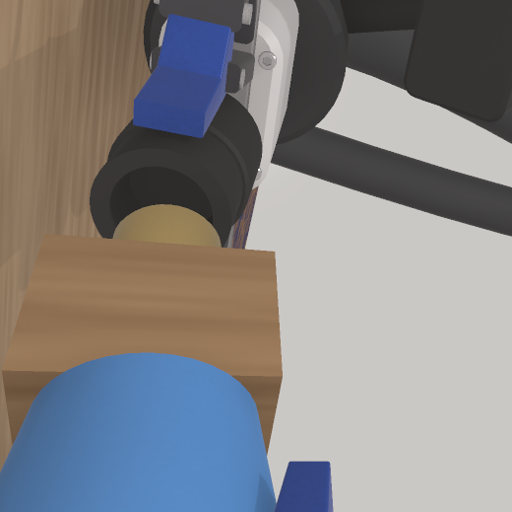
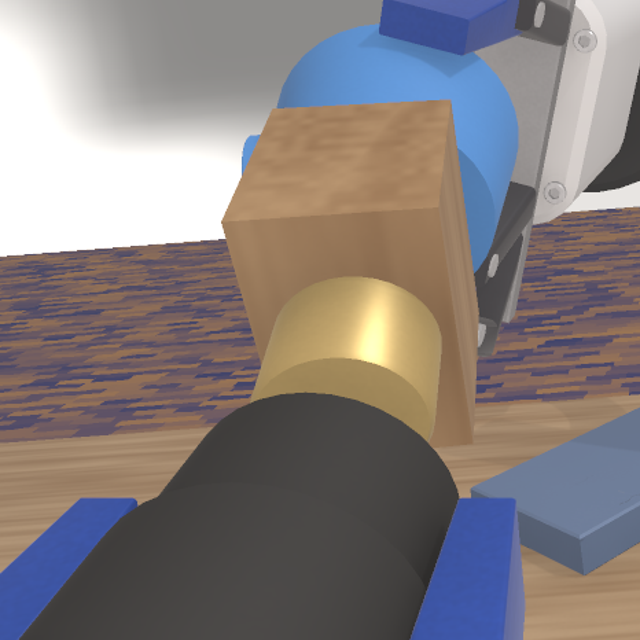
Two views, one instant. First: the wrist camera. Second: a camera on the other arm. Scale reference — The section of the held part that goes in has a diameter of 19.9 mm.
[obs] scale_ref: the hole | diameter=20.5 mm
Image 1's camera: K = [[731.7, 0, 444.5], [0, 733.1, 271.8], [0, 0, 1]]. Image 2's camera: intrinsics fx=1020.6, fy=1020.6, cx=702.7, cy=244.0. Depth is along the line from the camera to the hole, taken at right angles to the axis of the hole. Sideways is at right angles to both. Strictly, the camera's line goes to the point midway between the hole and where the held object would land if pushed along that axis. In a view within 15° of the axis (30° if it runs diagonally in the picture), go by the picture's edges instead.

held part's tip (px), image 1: (168, 243)
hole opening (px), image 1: (161, 212)
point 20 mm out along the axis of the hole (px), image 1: (135, 260)
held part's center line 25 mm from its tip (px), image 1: (158, 334)
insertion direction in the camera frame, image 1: [-0.09, -0.50, 0.86]
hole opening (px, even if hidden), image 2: (326, 508)
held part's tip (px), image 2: (342, 424)
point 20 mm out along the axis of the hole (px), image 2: (382, 404)
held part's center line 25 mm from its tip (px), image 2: (368, 295)
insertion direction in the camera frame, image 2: [0.00, 0.40, -0.92]
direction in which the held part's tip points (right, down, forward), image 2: [0.16, 0.54, -0.83]
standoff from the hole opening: 0.0101 m
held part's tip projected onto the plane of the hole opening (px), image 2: (310, 479)
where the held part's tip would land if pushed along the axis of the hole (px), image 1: (179, 220)
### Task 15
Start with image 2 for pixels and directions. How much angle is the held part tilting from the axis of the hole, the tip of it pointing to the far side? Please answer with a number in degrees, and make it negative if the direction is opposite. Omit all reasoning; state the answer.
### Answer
+3.4
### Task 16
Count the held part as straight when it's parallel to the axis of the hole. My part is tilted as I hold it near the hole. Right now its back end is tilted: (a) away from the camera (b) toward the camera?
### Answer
b
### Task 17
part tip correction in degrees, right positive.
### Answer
-12.6
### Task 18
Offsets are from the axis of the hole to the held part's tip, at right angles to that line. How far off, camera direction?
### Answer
2.5 mm too close to the camera.
